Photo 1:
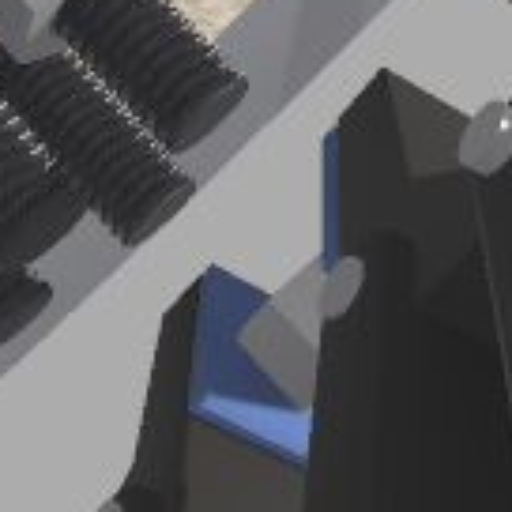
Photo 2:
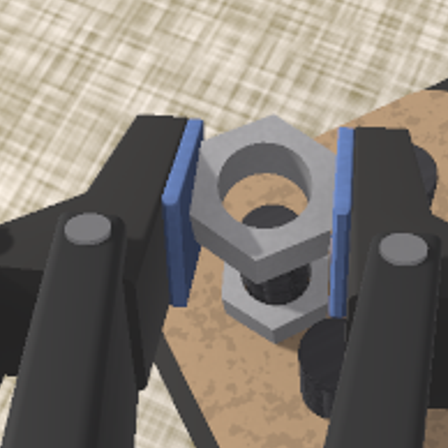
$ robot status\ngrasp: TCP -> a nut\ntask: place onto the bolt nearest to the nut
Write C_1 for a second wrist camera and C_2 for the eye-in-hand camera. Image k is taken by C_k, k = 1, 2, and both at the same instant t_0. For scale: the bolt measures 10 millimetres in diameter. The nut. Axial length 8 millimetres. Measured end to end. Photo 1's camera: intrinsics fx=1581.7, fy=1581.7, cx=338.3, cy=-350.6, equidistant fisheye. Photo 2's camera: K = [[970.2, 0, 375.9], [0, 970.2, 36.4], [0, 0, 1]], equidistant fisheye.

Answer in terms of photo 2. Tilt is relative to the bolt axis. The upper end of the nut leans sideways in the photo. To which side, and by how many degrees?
Right, 2°
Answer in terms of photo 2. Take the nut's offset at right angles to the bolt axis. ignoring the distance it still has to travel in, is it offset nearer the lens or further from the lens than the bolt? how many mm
nearer the lens, 3.5 mm
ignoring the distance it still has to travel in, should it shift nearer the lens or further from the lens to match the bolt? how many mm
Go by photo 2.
further from the lens, 3.5 mm
